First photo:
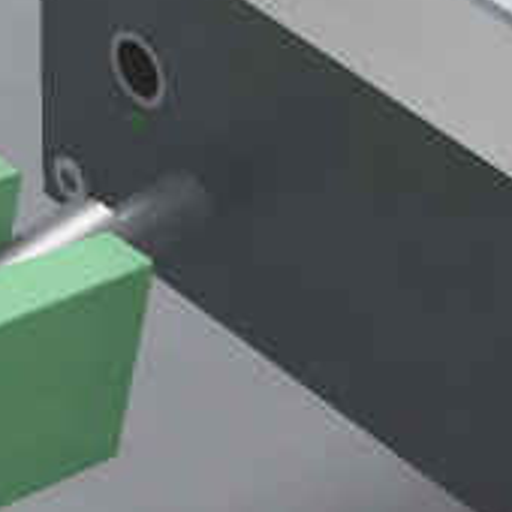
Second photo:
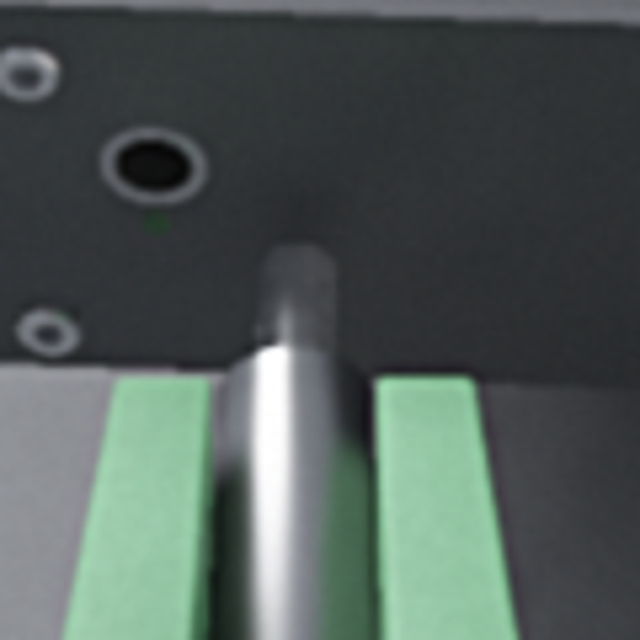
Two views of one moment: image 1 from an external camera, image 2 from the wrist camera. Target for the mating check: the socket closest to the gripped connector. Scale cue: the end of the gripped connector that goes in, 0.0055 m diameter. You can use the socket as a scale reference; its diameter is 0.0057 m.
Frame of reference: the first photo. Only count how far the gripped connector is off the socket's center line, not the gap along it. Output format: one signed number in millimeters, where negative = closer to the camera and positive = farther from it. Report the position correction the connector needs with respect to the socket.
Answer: 2.4
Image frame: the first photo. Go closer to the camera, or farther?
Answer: Farther.
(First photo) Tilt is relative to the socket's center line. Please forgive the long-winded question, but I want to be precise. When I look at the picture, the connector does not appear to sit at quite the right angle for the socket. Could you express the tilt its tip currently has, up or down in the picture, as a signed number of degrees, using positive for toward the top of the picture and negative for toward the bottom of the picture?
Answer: +4°
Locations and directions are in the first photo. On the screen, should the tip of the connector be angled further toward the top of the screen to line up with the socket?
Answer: No
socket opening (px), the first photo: [138, 69]
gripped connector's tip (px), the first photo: [195, 191]
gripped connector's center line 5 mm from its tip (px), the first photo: [154, 218]
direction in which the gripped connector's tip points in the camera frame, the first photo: [0.74, -0.49, 0.46]
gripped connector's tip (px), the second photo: [297, 258]
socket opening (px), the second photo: [153, 165]
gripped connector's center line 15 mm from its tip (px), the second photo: [295, 452]
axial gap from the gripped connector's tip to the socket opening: 2.1 mm
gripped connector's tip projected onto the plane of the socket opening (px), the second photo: [299, 235]
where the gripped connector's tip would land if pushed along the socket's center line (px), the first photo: [213, 181]
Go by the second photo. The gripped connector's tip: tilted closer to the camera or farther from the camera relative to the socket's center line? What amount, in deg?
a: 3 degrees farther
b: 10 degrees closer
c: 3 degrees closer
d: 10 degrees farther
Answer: c
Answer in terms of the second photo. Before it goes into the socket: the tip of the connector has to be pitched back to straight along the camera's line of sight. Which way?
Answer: Away from the lens
